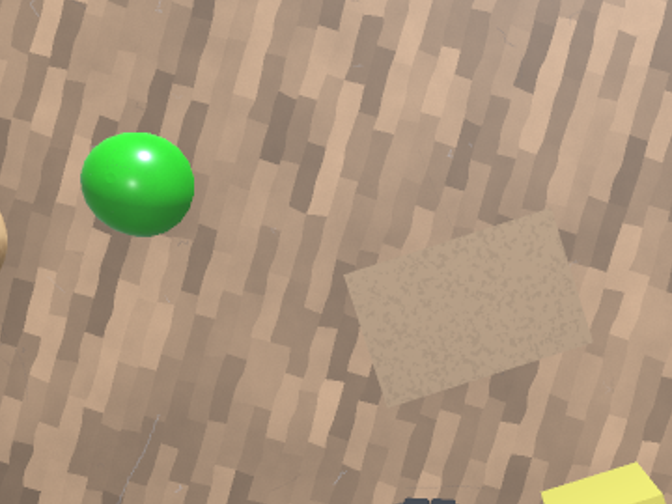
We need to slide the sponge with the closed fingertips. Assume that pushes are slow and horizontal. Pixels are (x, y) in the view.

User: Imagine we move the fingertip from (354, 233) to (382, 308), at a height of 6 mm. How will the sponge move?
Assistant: It slides, and turns counterclockwise by about 25° (seen from above).
